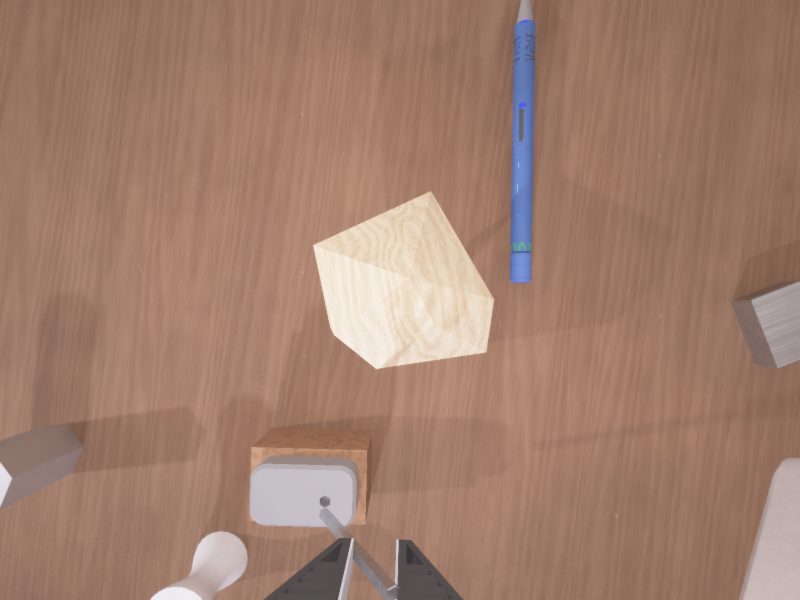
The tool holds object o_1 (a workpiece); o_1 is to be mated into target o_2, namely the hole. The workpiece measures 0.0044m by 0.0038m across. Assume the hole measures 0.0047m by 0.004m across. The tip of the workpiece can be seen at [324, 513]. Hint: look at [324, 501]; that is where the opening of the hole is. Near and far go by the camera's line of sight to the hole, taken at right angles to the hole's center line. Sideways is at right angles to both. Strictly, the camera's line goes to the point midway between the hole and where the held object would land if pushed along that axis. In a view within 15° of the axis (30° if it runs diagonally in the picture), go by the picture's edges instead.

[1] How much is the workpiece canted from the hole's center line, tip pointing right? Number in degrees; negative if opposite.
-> -19
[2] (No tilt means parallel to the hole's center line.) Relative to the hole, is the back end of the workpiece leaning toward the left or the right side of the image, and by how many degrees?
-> Toward the right side, 19 degrees
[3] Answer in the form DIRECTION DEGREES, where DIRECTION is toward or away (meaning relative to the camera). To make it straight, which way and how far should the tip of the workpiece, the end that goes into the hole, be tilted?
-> toward 20
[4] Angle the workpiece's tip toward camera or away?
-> toward
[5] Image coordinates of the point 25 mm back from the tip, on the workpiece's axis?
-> [343, 535]
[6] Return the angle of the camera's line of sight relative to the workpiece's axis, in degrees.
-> 21
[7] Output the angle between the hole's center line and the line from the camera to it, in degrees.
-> 28
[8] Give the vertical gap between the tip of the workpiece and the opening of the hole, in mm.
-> 8.7
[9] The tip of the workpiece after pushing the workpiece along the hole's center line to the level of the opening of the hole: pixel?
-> [328, 502]
